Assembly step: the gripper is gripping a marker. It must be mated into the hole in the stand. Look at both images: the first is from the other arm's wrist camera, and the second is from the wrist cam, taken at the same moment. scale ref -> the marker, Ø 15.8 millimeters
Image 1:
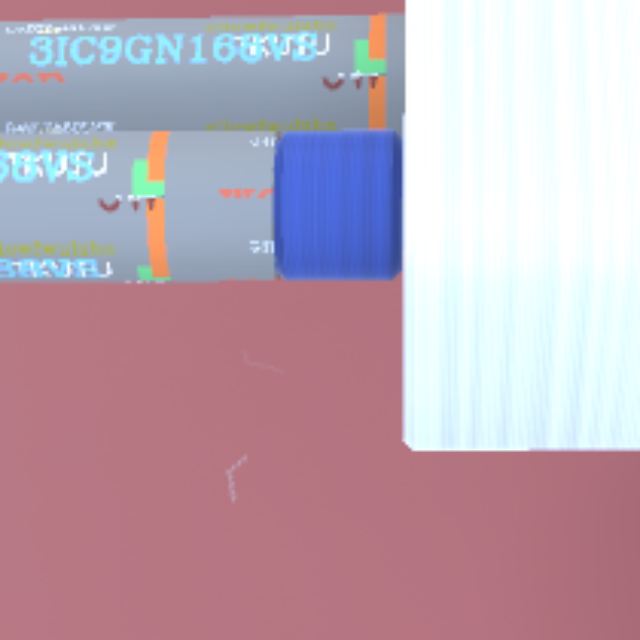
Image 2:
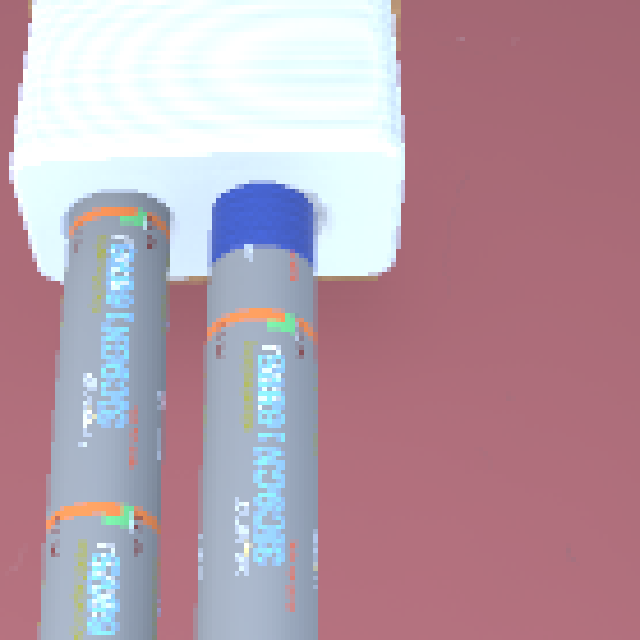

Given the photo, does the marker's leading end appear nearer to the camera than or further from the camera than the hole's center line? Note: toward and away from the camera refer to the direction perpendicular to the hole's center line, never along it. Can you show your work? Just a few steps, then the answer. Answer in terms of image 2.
Image 2: leading end at (263, 210), hole at (273, 222)
Image 1: leading end at (402, 206), hole at (404, 238)
Let g be the gap along the axis, d the offset away from image 2's camera, and s the offset to the right in image 2
s ≈ -1.6 mm
In image 2 it looks -1.9 mm out along the axis: 0.77 g + 0.64 d = -1.9
In image 1 it looks 0.3 mm out along the axis: 1.0 g - 0.01 d + 0.01 s = 0.3
Solving: g = 0.3 mm, d = -3.3 mm
Answer: nearer
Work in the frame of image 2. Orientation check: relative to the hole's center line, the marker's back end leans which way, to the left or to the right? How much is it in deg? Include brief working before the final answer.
Leading end at (263, 210)
50 mm back along its center line: (258, 489)
If it were straight, that would be at (263, 489)
The difference has a component of 5.2 px to the left
At about 7.4 px/mm, that's 5.2 / 7.4 = 0.7 mm
Its back end leans asin(0.7 / 50) = 1° that way, so its leading end points to the right
Answer: 1° left
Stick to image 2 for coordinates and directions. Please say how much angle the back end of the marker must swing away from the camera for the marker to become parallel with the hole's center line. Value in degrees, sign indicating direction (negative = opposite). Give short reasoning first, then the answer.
If it were straight, the marker would be seen about 50° from end-on
It's seen about 50° from end-on
Its back end leans 50 - 50 = 0°
Answer: 0
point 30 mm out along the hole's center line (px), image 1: (130, 242)
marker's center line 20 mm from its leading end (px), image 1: (218, 206)
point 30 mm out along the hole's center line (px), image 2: (275, 378)
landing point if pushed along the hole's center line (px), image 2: (263, 209)
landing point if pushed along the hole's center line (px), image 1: (404, 206)
